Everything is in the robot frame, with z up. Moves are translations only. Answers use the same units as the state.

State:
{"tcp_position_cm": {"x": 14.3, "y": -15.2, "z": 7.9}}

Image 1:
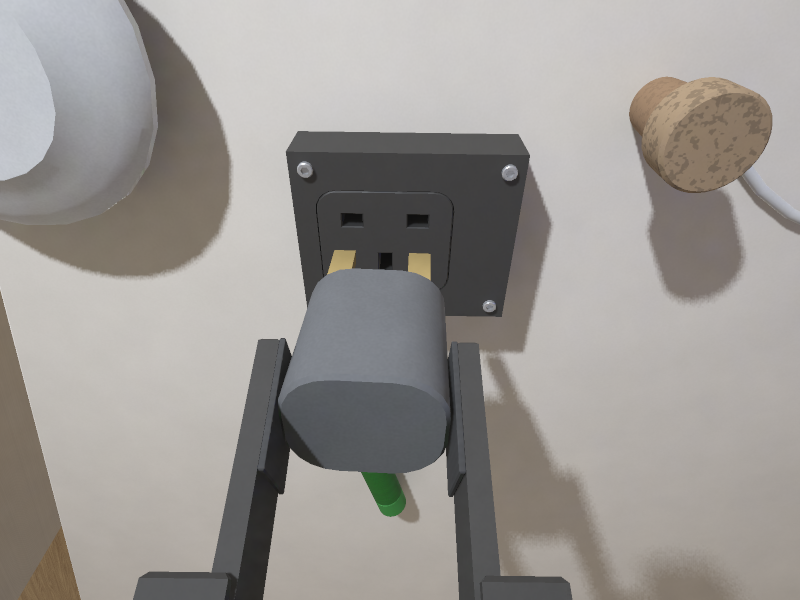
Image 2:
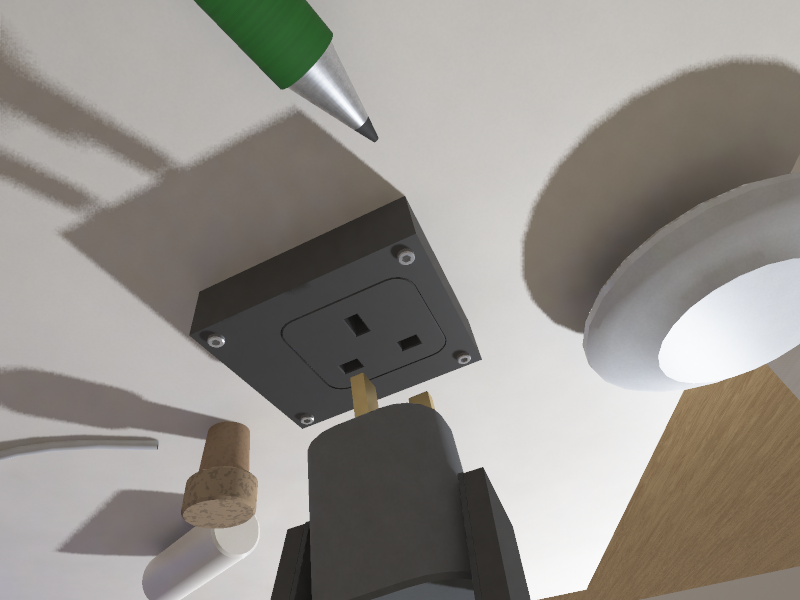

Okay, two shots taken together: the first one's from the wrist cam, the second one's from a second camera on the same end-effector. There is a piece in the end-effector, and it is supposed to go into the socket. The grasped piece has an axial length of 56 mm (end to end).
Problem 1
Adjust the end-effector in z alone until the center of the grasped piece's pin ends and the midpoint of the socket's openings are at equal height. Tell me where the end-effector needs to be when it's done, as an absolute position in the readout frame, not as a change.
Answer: {"x": 14.3, "y": -15.2, "z": 5.7}
